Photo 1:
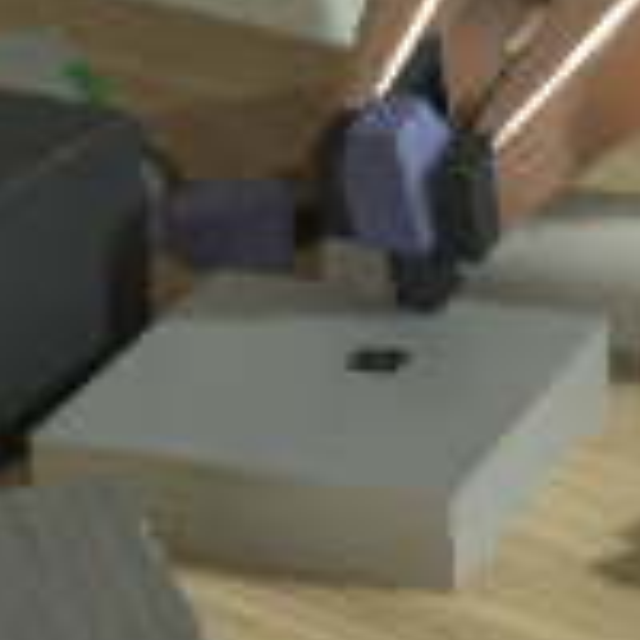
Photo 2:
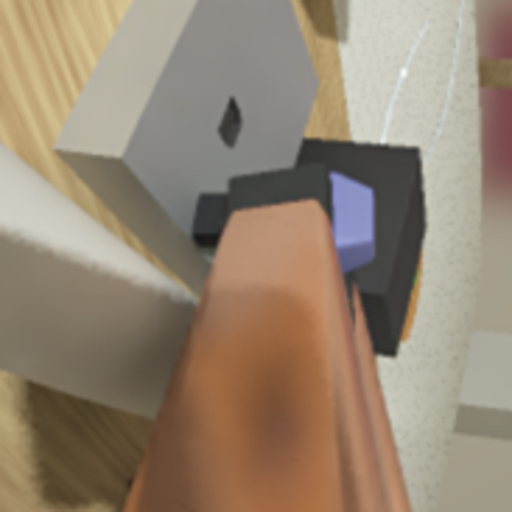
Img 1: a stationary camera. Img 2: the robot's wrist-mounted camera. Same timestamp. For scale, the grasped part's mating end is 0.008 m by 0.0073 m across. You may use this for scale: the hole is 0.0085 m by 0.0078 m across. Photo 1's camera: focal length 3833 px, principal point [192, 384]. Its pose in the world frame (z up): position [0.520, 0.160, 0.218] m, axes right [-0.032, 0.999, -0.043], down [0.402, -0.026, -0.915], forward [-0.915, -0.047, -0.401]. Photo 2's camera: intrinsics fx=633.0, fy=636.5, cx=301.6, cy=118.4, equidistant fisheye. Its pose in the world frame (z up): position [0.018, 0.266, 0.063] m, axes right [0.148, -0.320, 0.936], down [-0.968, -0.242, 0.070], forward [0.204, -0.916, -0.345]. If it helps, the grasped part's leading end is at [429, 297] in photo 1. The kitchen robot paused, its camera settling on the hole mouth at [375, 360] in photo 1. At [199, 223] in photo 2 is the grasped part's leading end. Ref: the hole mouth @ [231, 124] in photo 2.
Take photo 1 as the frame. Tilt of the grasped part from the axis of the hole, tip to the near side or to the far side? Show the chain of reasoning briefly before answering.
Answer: If it were straight, the grasped part would be seen about 68° from end-on
It's seen about 60° from end-on
Its tail end leans 68 - 60 = 8° to the near side, so its tip points to the far side
So: far side

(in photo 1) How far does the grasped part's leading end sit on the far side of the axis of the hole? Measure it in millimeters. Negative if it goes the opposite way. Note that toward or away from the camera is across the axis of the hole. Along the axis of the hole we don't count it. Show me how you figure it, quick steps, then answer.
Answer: Photo 1: tip at [429, 297], hole at [375, 360]
Photo 2: tip at [199, 223], hole at [231, 124]
Let g be the gap along the axis, d the offset away from photo 1's camera, and s the offset to the right in photo 1
s ≈ 7.6 mm
In photo 1 it looks 8.7 mm out along the axis: 0.92 g + 0.4 d = 8.7
In photo 2 it looks 17.5 mm across the axis (down is positive): 0.98 d - 0.21 s = 17.5
Solving: g = 1.0 mm, d = 19.5 mm
So: 19.5

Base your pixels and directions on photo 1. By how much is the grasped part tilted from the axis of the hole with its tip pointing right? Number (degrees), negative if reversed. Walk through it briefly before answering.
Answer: Tip at [429, 297]
20 mm back along its center line: [400, 175]
If it were straight, that would be at [426, 164]
The difference has a component of 26.4 px left
At about 7.23 px/mm, that's 26.4 / 7.23 = 3.7 mm
Its tail end leans asin(3.7 / 20) = 11° that way, so its tip points right
So: 11

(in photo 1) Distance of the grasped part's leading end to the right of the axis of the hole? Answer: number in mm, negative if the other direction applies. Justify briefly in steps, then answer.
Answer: Tip at [429, 297], hole at [375, 360]
Gap along the axis ≈ 1.0 mm
Pushed straight in, it lands at [429, 304]
Its miss has a component of 55.0 px right
Scale that way ≈ 7.21 px/mm
Offset = 55.0 / 7.21 = 7.6 mm
So: 7.6
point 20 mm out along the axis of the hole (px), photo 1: [371, 224]
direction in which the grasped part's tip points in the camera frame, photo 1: [0.23, 0.83, 0.51]
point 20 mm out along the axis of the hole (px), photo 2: [332, 132]
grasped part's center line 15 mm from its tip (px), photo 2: [285, 225]
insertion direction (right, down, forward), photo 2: [-0.94, -0.07, 0.35]
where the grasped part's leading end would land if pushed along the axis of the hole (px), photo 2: [194, 222]
